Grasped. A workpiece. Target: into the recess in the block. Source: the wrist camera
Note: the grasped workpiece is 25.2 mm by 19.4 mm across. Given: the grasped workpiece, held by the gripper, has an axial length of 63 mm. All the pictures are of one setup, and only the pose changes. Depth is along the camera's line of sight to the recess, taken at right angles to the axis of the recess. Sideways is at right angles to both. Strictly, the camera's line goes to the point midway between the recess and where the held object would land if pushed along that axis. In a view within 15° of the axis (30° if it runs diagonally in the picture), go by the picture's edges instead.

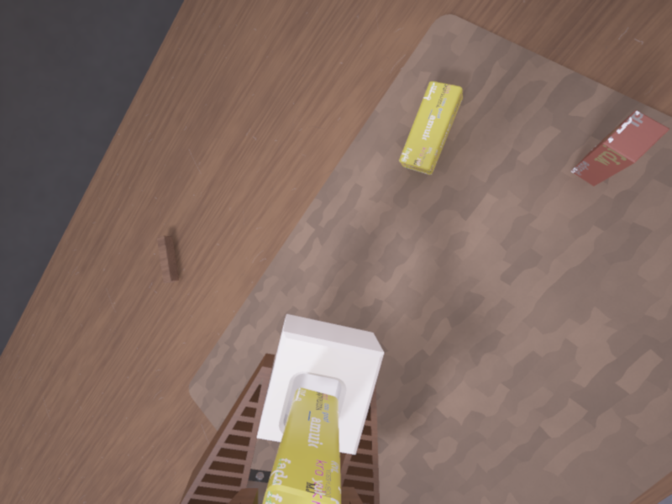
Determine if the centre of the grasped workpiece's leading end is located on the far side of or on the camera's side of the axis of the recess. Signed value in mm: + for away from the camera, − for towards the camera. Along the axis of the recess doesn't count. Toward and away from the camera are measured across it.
1.9
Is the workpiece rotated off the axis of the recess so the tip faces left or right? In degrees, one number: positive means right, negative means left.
5
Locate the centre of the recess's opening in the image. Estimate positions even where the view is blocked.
(312, 407)

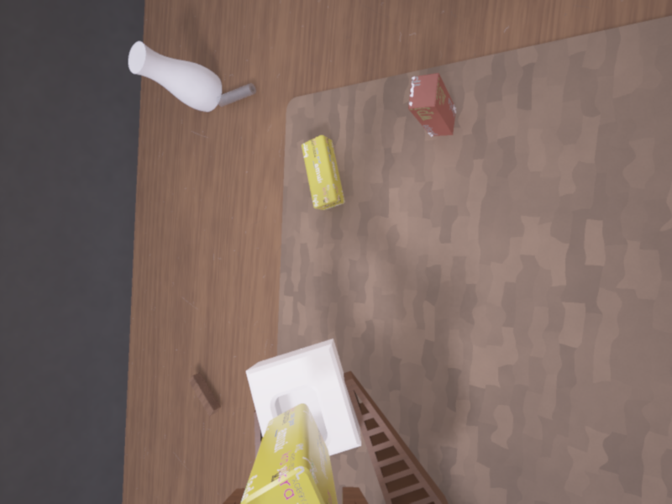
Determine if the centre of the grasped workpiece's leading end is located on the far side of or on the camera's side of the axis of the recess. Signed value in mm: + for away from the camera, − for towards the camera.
-1.9
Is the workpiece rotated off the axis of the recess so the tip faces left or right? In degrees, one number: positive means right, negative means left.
-6
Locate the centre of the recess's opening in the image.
(300, 420)

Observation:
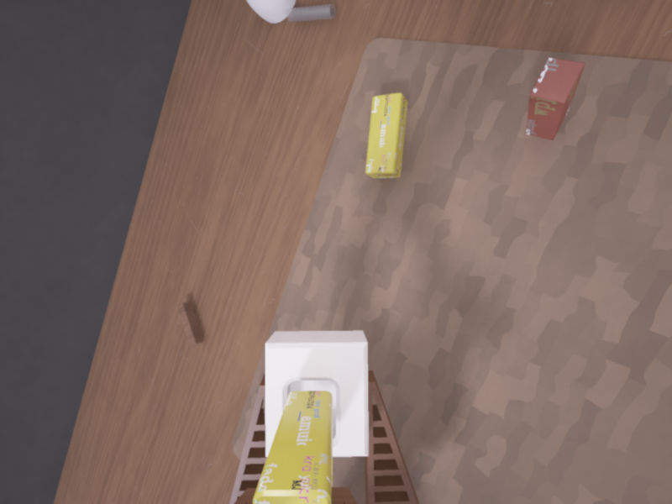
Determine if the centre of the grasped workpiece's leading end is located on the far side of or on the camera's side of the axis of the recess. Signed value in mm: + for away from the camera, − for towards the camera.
0.0
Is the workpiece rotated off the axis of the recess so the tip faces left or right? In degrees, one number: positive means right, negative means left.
0
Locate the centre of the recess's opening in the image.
(311, 413)

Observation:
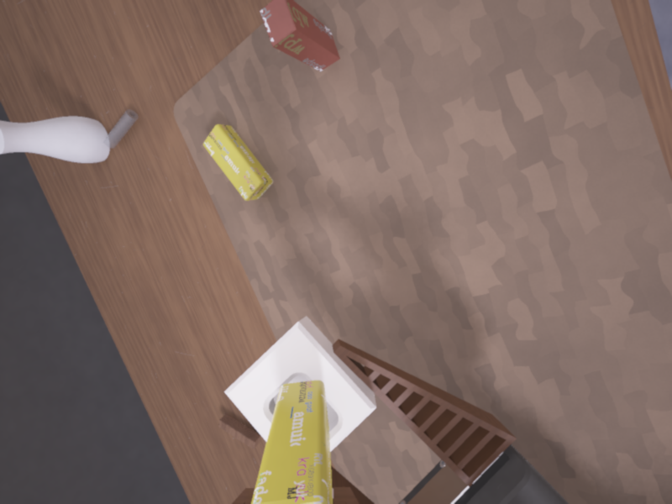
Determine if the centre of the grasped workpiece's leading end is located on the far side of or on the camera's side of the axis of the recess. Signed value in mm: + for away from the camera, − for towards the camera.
-4.1
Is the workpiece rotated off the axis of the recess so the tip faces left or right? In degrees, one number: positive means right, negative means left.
-9
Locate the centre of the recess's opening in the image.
(302, 414)

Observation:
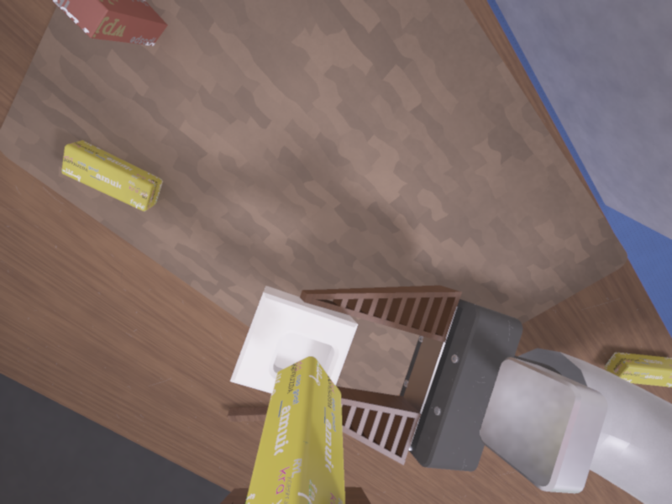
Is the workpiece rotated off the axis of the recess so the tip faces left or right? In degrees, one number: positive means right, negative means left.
11
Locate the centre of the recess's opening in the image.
(304, 360)

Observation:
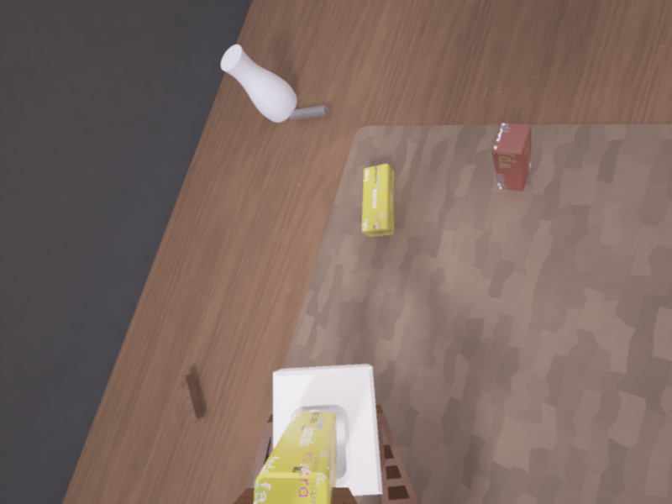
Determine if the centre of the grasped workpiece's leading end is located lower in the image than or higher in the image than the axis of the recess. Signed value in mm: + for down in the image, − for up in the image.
-1.6
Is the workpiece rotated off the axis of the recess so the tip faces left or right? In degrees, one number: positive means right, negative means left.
1
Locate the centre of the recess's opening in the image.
(320, 445)

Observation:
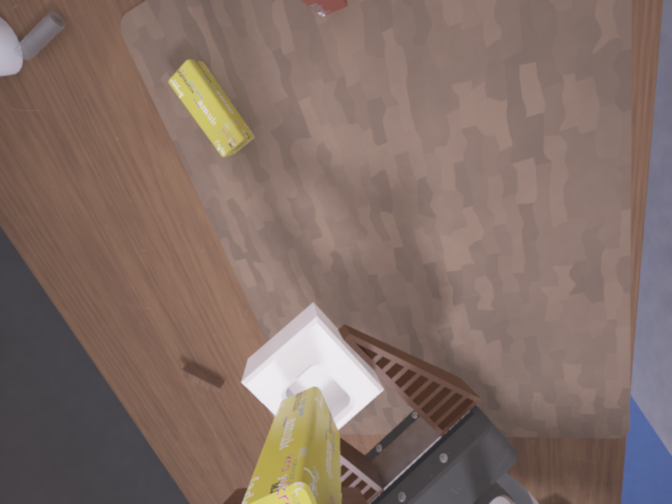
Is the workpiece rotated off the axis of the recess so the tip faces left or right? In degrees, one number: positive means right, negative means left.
7
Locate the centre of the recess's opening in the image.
(318, 398)

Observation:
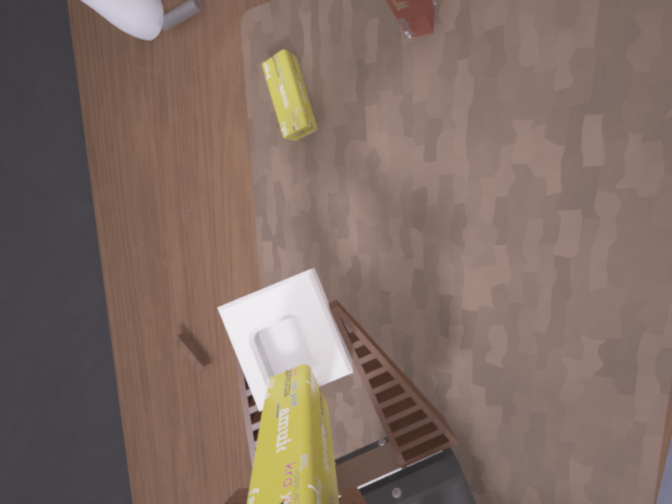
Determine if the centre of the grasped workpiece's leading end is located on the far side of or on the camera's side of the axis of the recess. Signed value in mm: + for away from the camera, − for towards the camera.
10.7
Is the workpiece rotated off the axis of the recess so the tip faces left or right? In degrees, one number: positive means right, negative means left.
-10
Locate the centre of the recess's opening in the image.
(284, 353)
